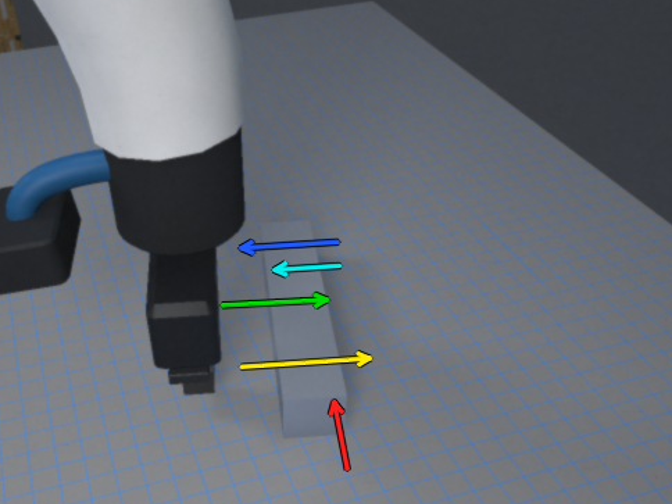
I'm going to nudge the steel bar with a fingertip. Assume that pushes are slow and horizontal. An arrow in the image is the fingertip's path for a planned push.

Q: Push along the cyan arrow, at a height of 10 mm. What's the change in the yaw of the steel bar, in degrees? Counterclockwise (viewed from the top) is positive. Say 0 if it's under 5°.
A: 20

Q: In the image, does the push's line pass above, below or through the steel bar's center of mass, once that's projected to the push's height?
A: Above it

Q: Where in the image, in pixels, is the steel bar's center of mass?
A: (297, 317)

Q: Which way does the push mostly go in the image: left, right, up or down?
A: left

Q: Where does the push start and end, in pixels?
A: From (339, 265) to (274, 269)
